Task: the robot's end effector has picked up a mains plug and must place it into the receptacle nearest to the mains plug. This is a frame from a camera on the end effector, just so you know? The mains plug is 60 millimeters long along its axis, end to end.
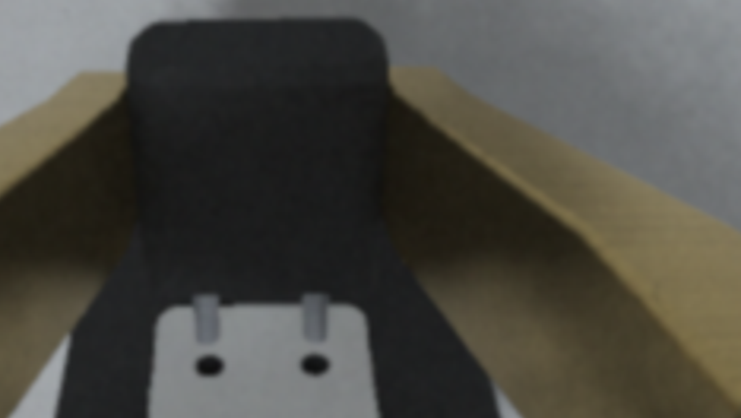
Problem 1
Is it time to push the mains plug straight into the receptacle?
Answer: Yes. It's lined up and straight, so guide it straight in.
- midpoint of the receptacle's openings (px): x=262, y=365
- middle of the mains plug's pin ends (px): x=261, y=337
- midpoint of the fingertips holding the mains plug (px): x=258, y=140
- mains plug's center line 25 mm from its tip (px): x=259, y=226
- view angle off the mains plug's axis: 46 degrees
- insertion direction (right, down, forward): [0.02, 0.85, 0.52]
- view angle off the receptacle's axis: 44 degrees
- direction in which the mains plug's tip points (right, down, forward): [0.02, 0.85, 0.52]
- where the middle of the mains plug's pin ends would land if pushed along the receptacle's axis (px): x=261, y=365
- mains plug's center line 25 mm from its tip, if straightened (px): x=259, y=227
